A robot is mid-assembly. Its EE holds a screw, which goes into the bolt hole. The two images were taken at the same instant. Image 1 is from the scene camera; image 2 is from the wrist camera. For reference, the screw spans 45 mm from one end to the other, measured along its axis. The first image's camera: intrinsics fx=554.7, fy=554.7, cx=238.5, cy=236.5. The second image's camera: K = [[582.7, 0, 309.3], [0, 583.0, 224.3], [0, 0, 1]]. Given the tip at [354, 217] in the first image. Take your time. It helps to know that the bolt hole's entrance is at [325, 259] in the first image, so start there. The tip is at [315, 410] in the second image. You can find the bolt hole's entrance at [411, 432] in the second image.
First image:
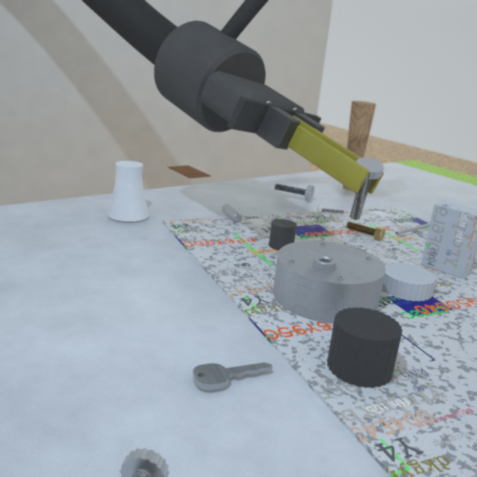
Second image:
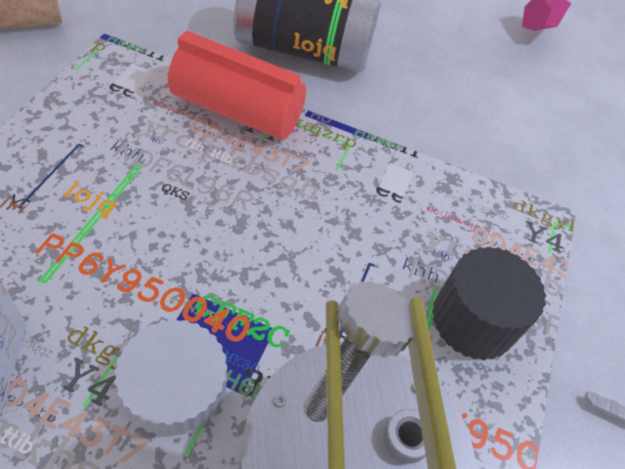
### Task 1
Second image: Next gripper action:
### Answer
Tilt the screw's upper end 14° to the left and 13° toward the bottom of the picture, pivoting on its tip. Shift the screw 34.9 mm to the right and 2.1 mm toward the top of the picture. Then guide it straight in.
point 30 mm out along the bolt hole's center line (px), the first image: [331, 218]
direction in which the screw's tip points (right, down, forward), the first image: [-0.09, 0.76, 0.64]
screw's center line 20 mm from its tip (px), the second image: [342, 370]
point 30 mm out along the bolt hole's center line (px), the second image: [439, 401]
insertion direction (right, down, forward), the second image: [-0.12, 0.59, 0.80]
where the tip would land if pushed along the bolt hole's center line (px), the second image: [305, 435]
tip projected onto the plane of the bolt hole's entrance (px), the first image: [349, 247]

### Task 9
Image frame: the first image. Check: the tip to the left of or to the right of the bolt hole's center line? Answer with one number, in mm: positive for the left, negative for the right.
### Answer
-15.7
